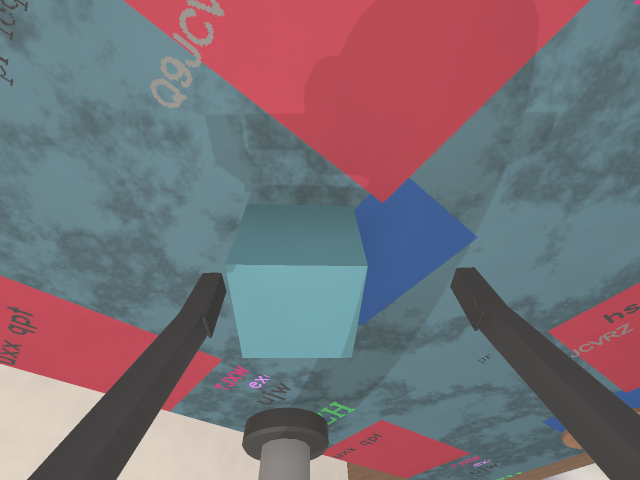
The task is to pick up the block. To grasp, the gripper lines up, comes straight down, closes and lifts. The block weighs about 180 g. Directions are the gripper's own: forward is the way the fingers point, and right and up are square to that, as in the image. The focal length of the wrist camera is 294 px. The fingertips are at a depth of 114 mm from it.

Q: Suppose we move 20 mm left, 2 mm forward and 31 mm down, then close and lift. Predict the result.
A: The fingers miss it, and close on air.
